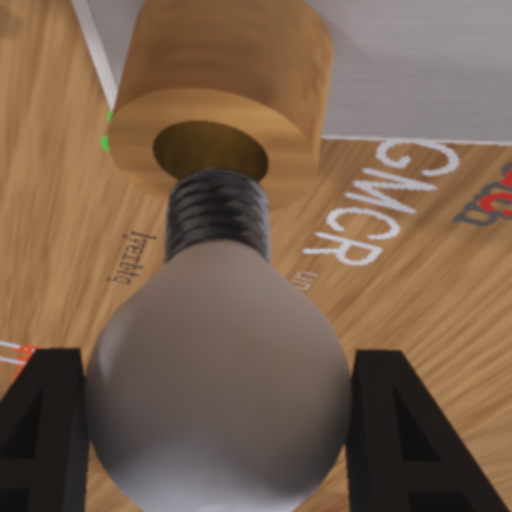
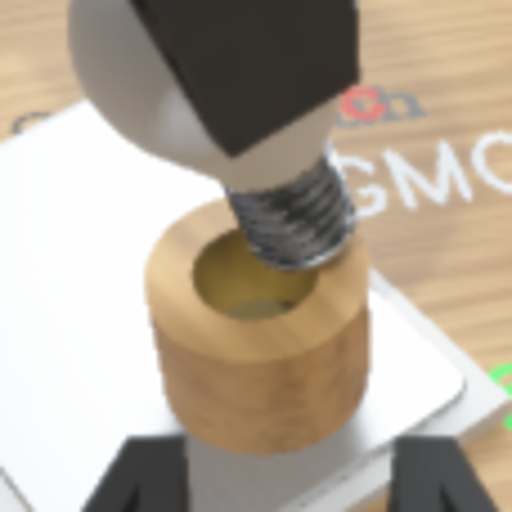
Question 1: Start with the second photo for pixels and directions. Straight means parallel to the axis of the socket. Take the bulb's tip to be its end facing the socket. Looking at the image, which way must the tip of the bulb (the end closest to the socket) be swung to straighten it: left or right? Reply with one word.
left

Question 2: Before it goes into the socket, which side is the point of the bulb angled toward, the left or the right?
It's angled toward the right.

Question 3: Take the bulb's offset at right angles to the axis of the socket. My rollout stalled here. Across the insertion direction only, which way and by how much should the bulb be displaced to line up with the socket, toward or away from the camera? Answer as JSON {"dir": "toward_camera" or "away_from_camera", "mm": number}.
{"dir": "toward_camera", "mm": 4.1}

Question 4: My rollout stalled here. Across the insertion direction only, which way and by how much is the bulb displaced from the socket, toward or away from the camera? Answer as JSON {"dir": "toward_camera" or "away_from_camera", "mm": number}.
{"dir": "away_from_camera", "mm": 4.1}

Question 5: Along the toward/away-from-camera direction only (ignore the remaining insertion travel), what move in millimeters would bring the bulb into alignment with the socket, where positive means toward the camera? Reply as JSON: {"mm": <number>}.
{"mm": 4.1}

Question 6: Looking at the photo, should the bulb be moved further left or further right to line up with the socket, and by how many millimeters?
Further left, 6.3 mm

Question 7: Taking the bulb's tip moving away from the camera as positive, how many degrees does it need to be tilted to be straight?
4°

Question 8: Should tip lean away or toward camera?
away

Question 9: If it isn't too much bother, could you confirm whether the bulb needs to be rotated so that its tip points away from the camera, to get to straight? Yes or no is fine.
Yes
